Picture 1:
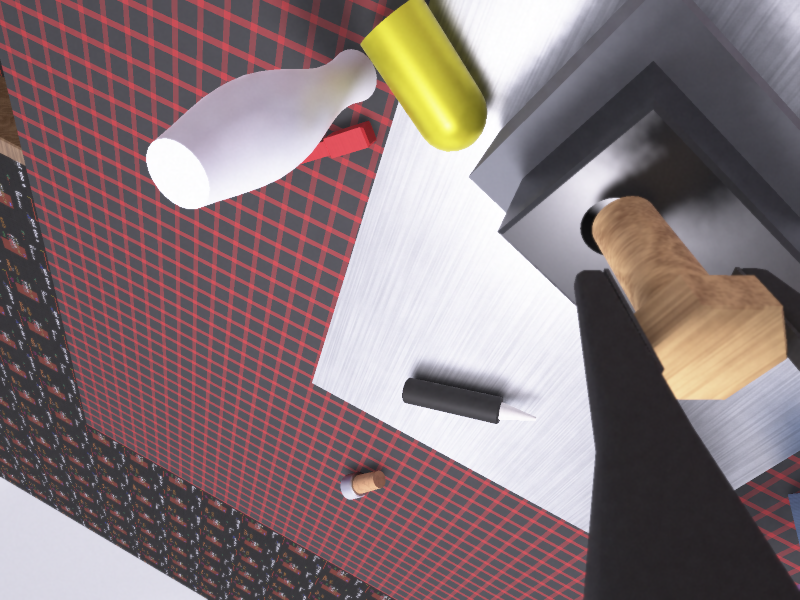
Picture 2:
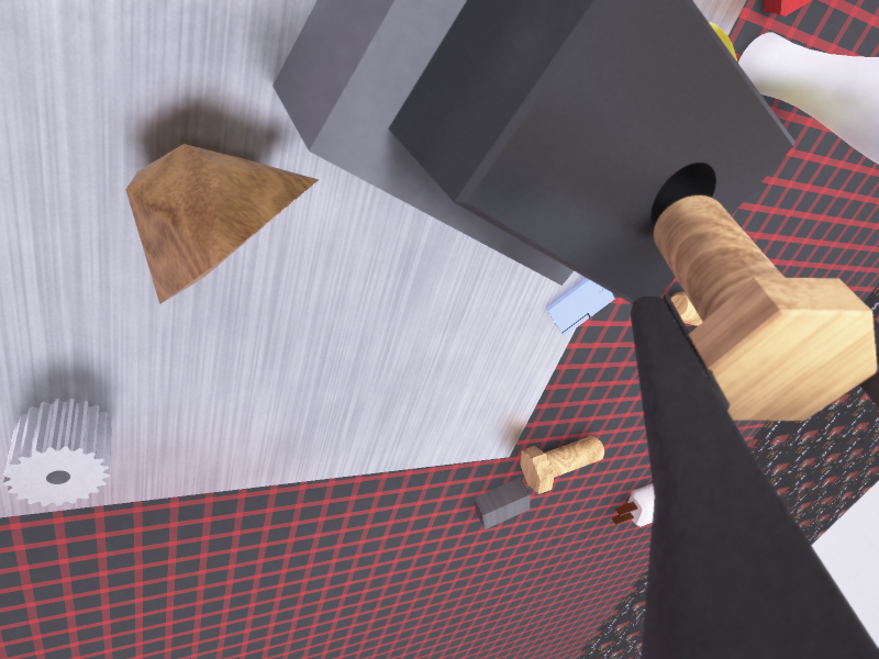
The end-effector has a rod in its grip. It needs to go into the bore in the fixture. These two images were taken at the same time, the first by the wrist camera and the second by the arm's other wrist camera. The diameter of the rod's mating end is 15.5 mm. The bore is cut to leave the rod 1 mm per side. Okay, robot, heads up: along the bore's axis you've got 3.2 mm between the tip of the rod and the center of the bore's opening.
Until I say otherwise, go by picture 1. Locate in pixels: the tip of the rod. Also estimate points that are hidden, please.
(620, 219)
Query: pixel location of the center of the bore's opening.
(614, 228)
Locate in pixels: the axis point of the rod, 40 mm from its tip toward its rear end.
(692, 324)
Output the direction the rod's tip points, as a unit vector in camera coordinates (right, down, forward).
[-0.01, -0.62, 0.79]
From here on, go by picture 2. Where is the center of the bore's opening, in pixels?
(683, 199)
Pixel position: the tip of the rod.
(685, 223)
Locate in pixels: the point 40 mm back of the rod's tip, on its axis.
(767, 335)
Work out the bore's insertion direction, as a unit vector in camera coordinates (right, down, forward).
[-0.37, -0.59, 0.71]
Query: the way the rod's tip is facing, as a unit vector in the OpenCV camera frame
[-0.01, -0.62, 0.79]
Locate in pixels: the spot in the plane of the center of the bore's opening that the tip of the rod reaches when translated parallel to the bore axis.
(676, 216)
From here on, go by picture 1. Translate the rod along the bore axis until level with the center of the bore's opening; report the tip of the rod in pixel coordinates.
(621, 214)
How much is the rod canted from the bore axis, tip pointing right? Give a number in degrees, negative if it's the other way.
-21
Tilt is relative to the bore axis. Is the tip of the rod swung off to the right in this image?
No.
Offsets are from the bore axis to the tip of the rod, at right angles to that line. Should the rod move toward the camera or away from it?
away
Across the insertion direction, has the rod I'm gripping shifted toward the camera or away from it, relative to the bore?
It has shifted toward the camera.
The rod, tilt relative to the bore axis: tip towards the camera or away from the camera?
towards
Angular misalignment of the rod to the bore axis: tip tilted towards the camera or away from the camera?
towards
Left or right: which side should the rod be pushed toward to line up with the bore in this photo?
left
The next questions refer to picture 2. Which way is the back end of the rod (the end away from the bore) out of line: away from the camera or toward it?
Toward it
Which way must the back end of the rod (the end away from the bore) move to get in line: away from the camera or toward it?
Away from the camera
